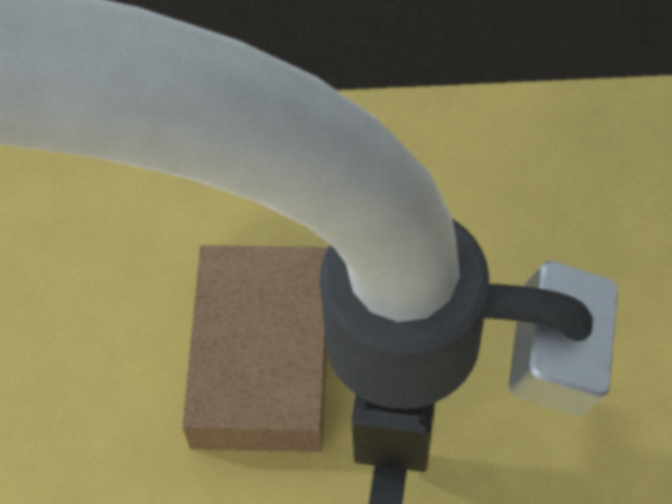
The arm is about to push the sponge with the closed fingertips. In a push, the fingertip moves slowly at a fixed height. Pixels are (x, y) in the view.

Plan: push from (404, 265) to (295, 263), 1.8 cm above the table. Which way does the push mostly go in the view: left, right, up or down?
left

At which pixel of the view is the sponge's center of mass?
(260, 346)

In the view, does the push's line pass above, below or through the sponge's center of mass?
Above it

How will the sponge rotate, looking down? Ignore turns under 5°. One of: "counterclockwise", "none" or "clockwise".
counterclockwise
